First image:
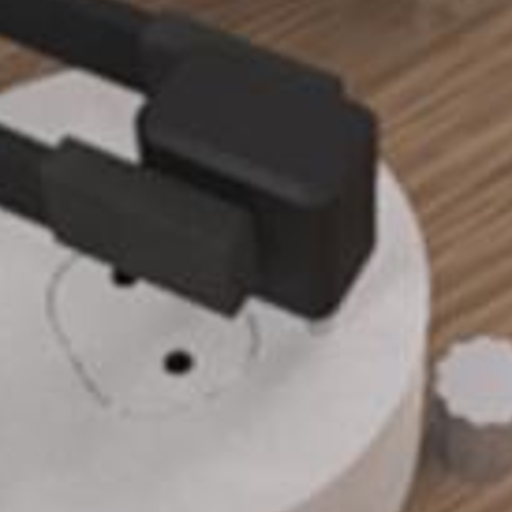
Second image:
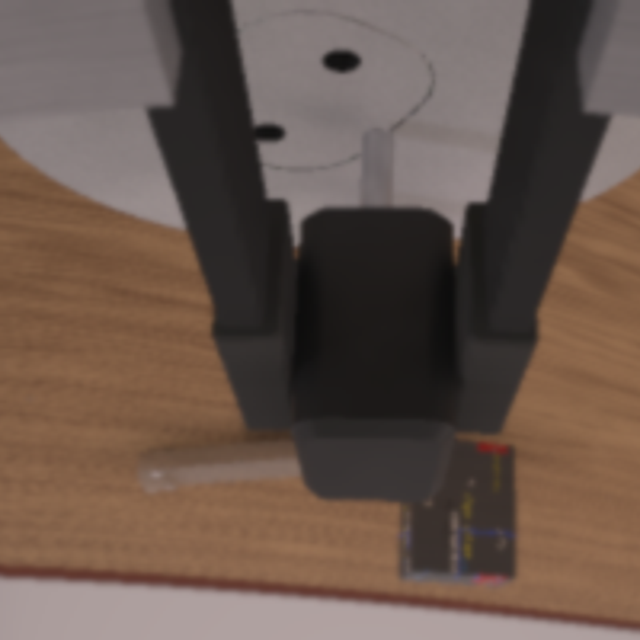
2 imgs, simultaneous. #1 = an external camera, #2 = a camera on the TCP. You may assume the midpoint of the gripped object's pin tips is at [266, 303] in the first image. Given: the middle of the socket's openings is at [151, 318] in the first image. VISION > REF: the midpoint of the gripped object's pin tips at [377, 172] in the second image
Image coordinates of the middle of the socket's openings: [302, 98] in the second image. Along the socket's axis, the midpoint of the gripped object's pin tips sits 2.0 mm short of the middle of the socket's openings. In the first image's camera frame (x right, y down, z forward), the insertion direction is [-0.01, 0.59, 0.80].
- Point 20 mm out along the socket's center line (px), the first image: [140, 245]
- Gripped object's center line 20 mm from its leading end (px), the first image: [262, 228]
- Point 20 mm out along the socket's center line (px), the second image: [296, 219]
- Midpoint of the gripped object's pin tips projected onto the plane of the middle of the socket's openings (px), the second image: [377, 162]
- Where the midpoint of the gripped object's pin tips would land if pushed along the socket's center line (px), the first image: [267, 309]
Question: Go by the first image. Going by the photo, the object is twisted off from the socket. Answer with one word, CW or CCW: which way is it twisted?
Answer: CCW
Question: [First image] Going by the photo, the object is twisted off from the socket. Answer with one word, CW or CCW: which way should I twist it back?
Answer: CW
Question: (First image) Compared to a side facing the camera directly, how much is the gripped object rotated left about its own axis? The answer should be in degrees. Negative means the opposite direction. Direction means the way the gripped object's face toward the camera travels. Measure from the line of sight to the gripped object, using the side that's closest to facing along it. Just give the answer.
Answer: +31
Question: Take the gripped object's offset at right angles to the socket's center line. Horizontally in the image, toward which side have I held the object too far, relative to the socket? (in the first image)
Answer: The right.
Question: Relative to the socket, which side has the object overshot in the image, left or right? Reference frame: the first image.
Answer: Right
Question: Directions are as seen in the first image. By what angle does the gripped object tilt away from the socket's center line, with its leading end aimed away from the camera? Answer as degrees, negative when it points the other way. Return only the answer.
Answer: 0
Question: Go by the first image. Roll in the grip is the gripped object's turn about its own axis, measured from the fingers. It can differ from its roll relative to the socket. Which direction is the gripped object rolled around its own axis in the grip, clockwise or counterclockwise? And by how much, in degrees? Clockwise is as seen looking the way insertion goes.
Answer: 0°
